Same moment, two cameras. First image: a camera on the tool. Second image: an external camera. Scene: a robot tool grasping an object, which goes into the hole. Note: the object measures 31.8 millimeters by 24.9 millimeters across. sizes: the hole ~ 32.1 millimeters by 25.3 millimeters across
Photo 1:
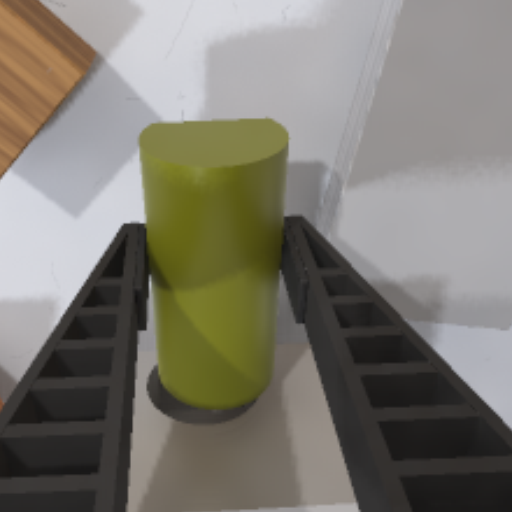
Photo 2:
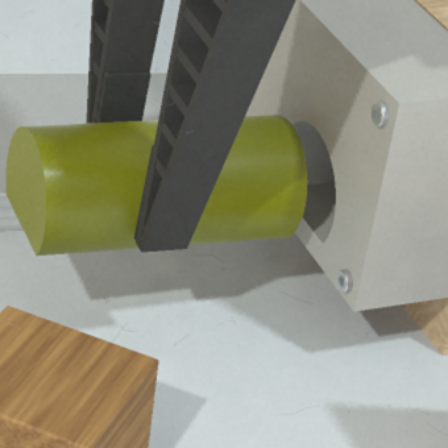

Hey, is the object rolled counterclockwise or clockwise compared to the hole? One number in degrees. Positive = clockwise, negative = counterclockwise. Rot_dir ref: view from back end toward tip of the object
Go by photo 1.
+1

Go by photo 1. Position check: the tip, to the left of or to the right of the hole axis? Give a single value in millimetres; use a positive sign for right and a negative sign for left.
+3

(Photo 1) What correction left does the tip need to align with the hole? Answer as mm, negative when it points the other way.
+3

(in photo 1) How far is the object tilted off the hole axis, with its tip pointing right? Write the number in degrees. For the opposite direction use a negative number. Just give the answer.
0

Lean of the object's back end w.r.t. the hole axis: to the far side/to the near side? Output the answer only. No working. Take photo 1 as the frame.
near side
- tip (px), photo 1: (215, 365)
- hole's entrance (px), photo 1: (203, 382)
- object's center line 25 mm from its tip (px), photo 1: (214, 292)
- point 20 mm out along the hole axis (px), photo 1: (202, 325)
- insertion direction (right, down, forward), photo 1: [0.03, 0.87, 0.48]
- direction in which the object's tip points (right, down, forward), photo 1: [0.04, 0.84, 0.55]
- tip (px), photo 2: (277, 178)
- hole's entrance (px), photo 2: (306, 184)
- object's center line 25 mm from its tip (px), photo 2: (186, 183)
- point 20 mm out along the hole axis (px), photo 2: (233, 194)
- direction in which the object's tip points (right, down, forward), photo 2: [0.95, -0.08, 0.31]
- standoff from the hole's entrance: 7 mm
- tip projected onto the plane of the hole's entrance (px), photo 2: (301, 175)
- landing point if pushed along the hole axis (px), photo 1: (215, 383)
